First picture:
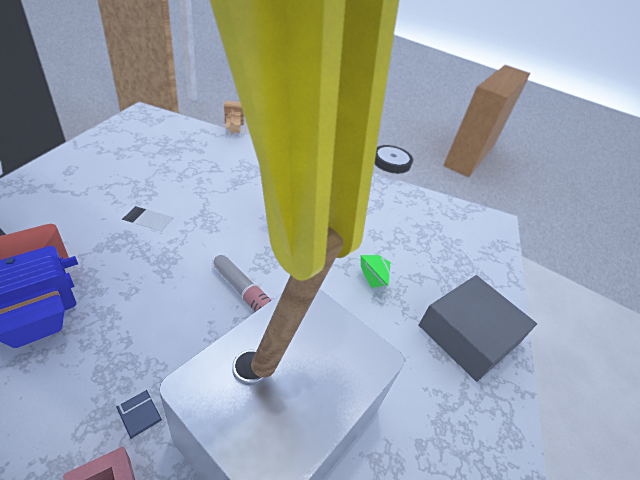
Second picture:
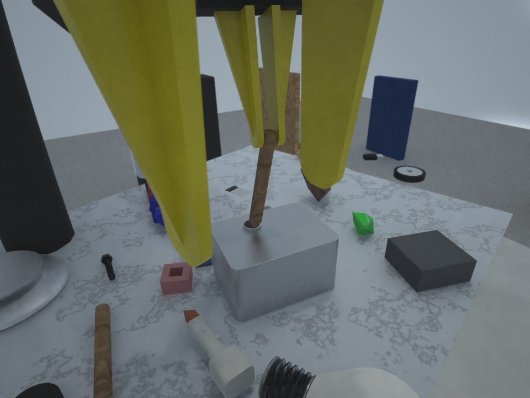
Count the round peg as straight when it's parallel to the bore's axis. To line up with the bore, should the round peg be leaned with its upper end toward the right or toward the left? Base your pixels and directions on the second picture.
Its upper end should be leaned toward the left.
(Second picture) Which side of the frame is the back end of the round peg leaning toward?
Right
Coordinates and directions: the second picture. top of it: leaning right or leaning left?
right
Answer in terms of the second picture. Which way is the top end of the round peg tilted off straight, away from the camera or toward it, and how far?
Toward the camera, 5 degrees
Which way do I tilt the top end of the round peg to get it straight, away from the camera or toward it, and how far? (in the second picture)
Away from the camera, 5 degrees
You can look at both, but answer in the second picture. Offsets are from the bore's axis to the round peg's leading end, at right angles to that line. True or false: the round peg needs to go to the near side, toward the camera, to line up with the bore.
False
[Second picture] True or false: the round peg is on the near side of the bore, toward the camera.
True
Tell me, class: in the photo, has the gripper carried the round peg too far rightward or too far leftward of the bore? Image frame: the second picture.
It has carried it too far rightward.
